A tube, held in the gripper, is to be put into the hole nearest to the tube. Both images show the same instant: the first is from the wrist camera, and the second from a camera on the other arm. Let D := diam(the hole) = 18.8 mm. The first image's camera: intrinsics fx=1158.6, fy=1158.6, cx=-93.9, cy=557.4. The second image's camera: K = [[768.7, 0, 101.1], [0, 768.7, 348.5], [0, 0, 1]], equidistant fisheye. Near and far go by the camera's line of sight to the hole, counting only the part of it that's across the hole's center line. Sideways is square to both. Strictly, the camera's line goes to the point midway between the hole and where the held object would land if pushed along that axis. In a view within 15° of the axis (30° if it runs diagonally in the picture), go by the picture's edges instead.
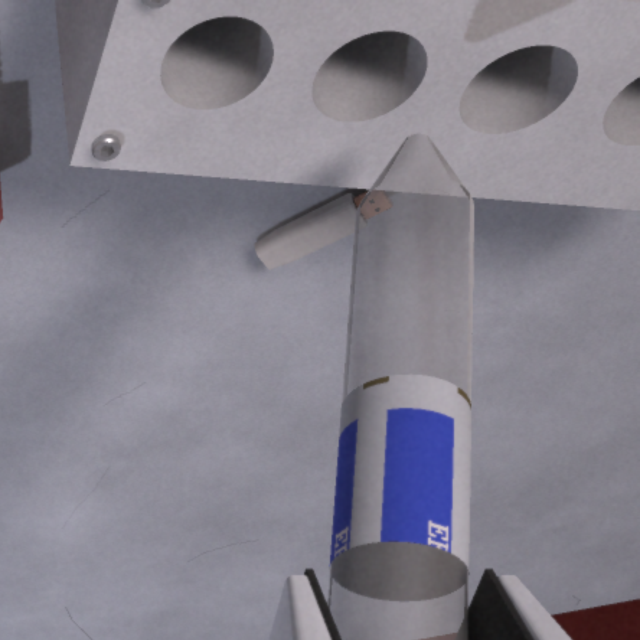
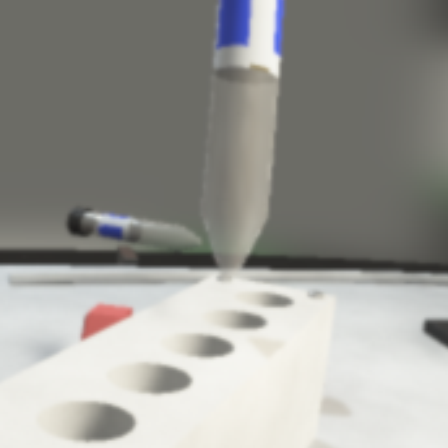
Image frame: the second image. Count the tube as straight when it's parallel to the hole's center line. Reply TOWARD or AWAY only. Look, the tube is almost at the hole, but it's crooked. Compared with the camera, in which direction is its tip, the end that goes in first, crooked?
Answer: TOWARD

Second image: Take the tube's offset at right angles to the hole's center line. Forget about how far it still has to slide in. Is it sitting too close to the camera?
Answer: Yes

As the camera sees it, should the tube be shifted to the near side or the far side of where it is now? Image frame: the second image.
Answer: the far side

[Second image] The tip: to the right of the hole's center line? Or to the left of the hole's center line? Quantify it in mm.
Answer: 2.9 mm left

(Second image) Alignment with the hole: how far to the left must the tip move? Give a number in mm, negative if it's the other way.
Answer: -2.9
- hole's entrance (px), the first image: x=368, y=78
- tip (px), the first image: x=417, y=143
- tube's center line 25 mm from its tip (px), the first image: x=411, y=258
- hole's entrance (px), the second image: x=234, y=319
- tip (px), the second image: x=228, y=273
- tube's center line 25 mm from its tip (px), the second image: x=237, y=181
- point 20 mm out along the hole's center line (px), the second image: x=241, y=249
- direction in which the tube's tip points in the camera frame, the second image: [-0.09, 0.99, 0.11]
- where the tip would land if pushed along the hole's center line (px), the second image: x=223, y=324
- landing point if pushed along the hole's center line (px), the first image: x=400, y=86
